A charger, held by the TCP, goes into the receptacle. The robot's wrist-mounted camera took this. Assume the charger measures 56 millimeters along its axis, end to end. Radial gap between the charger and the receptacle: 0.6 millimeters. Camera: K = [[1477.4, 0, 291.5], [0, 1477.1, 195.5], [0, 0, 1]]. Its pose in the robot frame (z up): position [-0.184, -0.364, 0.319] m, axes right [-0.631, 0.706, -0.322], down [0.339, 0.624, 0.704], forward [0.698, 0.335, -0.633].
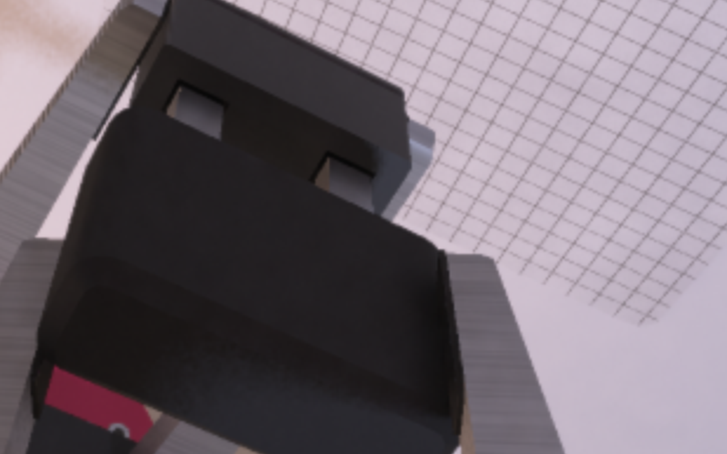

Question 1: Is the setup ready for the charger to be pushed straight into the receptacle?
Yes. It's lined up and straight, so push it straight in.
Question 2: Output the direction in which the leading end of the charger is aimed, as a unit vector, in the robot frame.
[0.43, 0.00, -0.90]
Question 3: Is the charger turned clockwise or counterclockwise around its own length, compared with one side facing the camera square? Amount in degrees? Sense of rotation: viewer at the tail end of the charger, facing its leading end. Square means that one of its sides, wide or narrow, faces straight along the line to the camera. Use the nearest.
clockwise, 24°
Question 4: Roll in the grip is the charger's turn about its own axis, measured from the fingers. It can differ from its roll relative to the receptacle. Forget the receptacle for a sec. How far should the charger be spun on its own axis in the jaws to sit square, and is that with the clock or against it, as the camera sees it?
26 degrees against the clock
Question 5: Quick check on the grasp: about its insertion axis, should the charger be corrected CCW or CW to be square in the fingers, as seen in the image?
CCW
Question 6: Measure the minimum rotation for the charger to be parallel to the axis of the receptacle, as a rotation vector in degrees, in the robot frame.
[0, 0, 0]
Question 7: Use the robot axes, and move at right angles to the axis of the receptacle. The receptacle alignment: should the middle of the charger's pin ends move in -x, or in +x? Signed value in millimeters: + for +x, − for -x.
0
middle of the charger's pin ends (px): (270, 142)
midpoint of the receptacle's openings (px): (269, 142)
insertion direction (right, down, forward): [0.02, -0.49, 0.87]
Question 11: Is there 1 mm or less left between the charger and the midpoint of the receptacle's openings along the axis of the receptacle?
yes
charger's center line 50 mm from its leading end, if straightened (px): (254, 363)
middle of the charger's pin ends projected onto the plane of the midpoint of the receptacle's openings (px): (270, 141)
